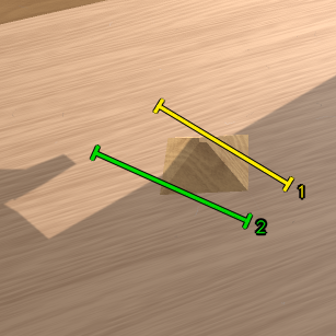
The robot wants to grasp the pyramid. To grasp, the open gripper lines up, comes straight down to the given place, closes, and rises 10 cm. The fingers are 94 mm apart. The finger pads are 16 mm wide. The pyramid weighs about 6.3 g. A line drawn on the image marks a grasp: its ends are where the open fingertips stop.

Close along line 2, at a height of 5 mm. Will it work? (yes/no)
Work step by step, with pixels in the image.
Open fingertips: [95, 152] and [247, 221]
Way in: clear.
The fingers overlap it by 1 mm from their tips.
They meet a corner or a slope.
That's too steep for friction to hold.
Answer: no
